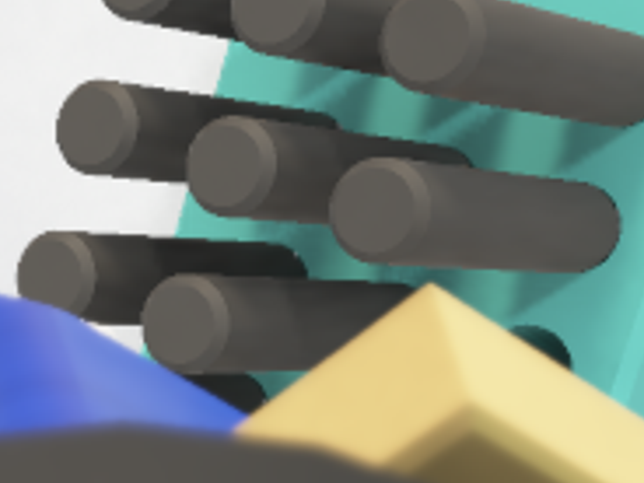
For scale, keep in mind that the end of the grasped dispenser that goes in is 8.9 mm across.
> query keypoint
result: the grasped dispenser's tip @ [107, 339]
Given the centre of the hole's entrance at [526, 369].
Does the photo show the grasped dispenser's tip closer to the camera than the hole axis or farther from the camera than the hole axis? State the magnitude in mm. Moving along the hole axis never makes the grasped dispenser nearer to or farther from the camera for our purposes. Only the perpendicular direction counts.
closer, 0.8 mm
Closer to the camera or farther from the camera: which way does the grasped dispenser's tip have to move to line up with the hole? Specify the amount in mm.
farther, 0.8 mm
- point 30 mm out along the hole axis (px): [397, 373]
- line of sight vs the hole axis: 23°
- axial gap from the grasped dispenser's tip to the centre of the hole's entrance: 81.5 mm
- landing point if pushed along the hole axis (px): [533, 337]
